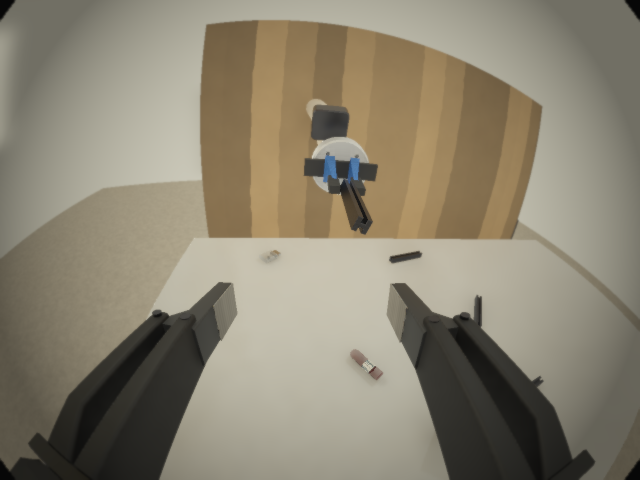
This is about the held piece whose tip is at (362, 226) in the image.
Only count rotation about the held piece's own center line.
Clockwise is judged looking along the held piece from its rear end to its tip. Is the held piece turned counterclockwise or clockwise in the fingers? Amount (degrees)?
19 degrees counterclockwise
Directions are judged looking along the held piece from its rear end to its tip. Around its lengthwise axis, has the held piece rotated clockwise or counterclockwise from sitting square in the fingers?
Counterclockwise
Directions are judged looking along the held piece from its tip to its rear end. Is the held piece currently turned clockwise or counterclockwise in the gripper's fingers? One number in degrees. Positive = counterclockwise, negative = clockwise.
-19
